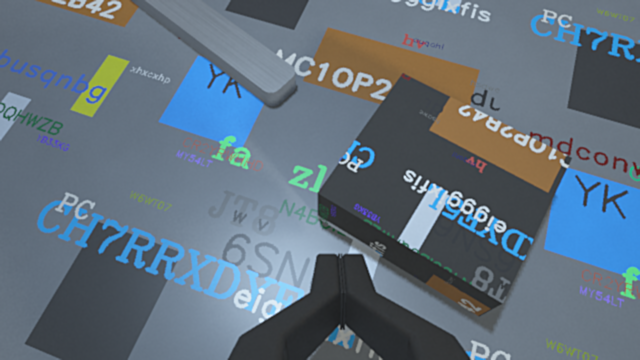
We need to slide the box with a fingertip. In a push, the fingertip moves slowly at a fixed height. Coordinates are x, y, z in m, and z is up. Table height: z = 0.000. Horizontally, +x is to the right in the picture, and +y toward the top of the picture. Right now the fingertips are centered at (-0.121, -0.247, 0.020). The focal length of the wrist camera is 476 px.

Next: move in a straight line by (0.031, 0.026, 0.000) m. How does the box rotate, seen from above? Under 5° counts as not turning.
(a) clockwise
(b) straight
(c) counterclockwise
b

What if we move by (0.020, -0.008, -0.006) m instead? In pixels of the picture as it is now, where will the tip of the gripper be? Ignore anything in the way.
(396, 298)

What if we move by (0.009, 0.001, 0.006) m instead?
(368, 264)

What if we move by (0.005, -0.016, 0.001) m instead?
(356, 318)

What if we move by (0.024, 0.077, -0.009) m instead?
(390, 100)
